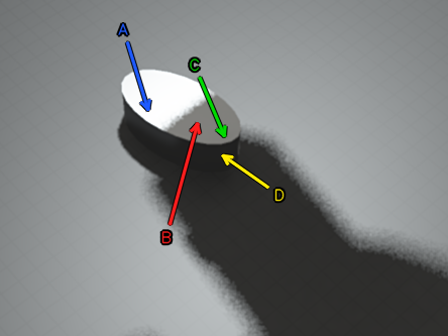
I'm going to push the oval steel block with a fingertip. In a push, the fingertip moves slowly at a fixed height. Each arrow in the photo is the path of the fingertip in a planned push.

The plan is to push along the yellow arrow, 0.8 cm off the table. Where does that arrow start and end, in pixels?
From (267, 187) to (223, 155)

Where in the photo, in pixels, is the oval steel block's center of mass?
(180, 120)

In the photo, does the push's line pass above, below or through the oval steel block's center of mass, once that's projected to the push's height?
Through it

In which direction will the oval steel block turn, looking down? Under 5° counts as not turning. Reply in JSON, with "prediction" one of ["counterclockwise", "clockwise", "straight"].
{"prediction": "straight"}
